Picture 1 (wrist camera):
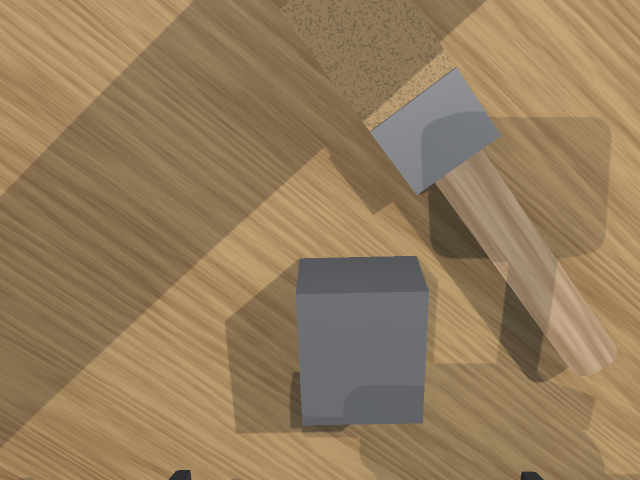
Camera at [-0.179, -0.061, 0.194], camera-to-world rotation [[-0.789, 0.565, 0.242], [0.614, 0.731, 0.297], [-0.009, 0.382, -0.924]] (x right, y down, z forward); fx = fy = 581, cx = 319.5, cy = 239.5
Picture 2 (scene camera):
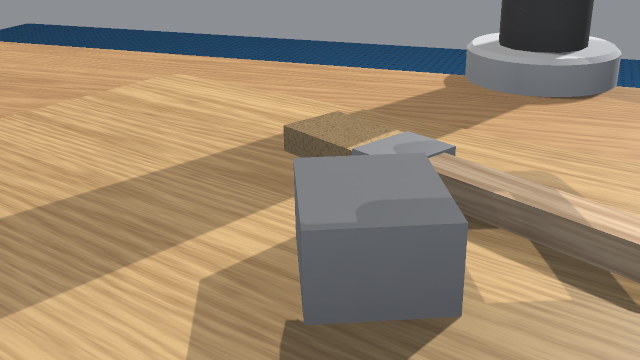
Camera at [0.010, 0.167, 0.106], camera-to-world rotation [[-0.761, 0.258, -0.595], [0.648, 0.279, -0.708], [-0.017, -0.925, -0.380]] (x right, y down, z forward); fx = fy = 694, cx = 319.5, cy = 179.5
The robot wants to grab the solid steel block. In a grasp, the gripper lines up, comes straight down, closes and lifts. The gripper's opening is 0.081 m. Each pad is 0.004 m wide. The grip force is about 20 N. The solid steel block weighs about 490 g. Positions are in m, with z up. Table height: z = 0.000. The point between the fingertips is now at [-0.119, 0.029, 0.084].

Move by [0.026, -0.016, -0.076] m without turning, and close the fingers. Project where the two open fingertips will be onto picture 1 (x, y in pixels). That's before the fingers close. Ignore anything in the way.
[155, 326] and [374, 326]

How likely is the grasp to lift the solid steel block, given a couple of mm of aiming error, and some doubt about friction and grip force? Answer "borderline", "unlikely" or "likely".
unlikely

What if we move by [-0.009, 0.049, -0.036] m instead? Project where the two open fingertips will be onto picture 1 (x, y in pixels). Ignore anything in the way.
[337, 472] and [588, 473]

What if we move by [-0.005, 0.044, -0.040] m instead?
[317, 457] and [563, 458]
